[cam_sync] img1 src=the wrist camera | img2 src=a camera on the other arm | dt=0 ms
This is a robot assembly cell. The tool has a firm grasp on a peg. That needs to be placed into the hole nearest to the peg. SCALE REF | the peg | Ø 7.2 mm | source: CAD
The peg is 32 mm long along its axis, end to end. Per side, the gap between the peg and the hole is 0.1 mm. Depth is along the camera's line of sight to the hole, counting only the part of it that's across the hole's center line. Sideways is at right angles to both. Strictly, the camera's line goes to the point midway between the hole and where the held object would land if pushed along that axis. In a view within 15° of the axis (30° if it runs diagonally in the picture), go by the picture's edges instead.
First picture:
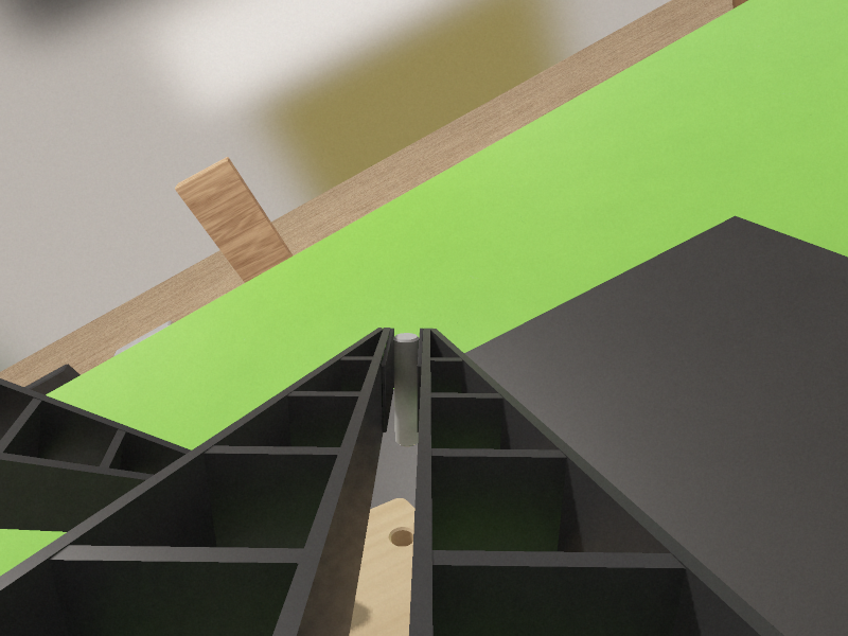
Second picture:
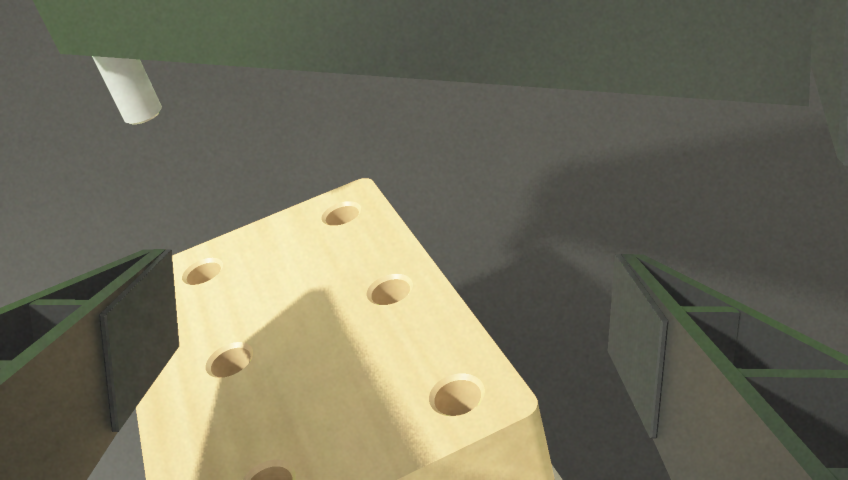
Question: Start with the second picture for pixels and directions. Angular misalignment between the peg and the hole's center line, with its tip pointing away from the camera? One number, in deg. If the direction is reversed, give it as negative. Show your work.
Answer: Tip at (144, 115)
10 mm back along its center line: (120, 66)
If it were straight, that would be at (120, 66)
The difference has a component of 0.1 px toward the camera
At about 1.78 px/mm, that's 0.1 / 1.78 = 0.1 mm
Its back end leans asin(0.1 / 10) = 1° that way, so its tip points away from the camera
Final answer: 1
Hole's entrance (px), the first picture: (402, 536)
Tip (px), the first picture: (407, 441)
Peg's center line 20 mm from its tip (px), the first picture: (406, 378)
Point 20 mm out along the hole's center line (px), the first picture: (402, 482)
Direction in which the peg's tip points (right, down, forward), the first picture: [0.00, 0.96, 0.28]
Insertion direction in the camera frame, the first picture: [-0.01, 0.96, 0.28]
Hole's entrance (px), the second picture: (202, 271)
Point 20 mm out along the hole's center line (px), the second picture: (163, 191)
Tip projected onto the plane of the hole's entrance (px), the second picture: (215, 265)
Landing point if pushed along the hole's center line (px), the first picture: (407, 541)
